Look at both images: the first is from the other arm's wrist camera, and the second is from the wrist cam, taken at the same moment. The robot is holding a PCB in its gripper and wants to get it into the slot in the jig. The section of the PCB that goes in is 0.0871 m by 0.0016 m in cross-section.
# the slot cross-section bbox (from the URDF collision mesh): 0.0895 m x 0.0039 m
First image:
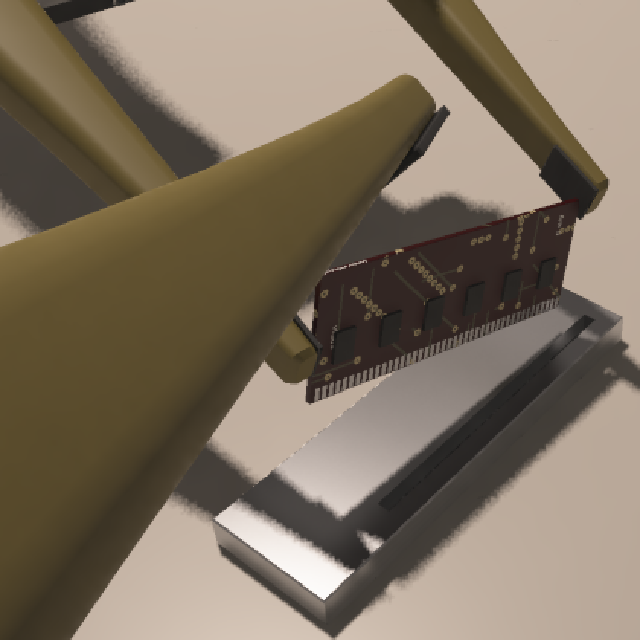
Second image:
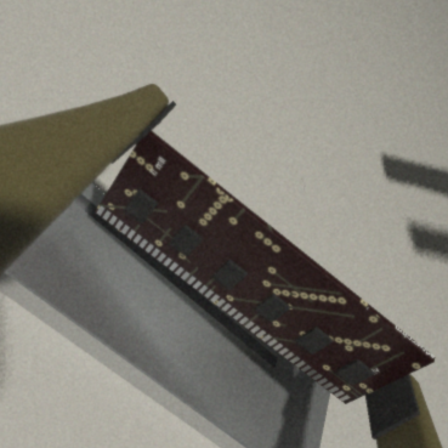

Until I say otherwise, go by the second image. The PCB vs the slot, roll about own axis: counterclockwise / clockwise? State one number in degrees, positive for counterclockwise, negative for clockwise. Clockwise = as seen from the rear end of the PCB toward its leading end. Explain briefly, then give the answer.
Across its leading end, its midline runs from [102, 215] to [340, 397]
Matched to the slot, that would run from [91, 229] to [344, 381]
So it's rolled about 8° clockwise
So: -8
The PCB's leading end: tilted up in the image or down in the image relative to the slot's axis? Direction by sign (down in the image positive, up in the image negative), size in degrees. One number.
12
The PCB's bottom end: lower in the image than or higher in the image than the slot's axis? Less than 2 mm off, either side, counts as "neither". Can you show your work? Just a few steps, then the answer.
Leading end at [225, 309], slot at [179, 282]
Gap along the axis ≈ 18.8 mm
Pushed straight in, it lands at [182, 326]
Its miss has a component of 42.2 px down in the image
Scale that way ≈ 3.37 px/mm
Offset = 42.2 / 3.37 = 12.5 mm
So: lower
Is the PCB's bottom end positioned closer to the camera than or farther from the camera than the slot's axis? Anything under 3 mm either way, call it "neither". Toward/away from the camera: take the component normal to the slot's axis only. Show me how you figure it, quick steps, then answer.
The second image: leading end at [225, 309], slot at [179, 282]
The first image: leading end at [444, 349], slot at [496, 403]
Let g be the gap along the axis, d the offset away from the second image's camera, and s the offset downward in the second image
s ≈ 12.5 mm
In the second image it looks 8.0 mm out along the axis: 0.67 g + 0.74 d - 0.04 s = 8.0
In the first image it looks 14.1 mm out along the axis: 0.69 g - 0.69 d - 0.21 s = 14.1
Solving: g = 18.7 mm, d = -5.5 mm
So: closer
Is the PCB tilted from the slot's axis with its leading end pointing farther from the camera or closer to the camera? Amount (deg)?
farther, 8°
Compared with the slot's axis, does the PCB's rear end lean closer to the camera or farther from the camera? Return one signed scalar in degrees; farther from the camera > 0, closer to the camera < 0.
-8
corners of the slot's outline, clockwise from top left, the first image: [377, 503], [584, 314], [595, 319], [389, 511]
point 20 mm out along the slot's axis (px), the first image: [496, 350]
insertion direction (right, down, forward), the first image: [-0.05, 0.77, 0.64]
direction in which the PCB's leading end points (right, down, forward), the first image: [-0.19, 0.87, 0.46]
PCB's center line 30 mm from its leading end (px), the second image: [284, 258]
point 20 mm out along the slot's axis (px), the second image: [222, 261]
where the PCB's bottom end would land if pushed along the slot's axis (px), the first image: [446, 399]
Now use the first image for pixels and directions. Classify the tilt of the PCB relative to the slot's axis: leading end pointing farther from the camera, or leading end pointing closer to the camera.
closer
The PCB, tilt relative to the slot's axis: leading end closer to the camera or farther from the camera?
closer
